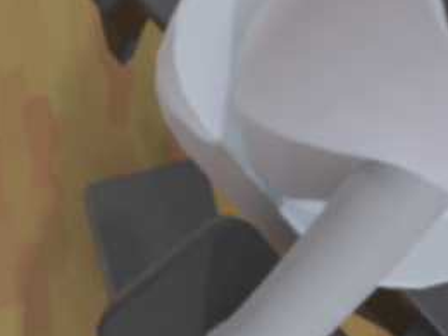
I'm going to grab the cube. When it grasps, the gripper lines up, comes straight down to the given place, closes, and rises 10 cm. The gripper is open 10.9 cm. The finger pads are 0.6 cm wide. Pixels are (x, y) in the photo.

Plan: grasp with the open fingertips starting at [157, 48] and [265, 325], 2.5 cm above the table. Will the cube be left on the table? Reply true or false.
true
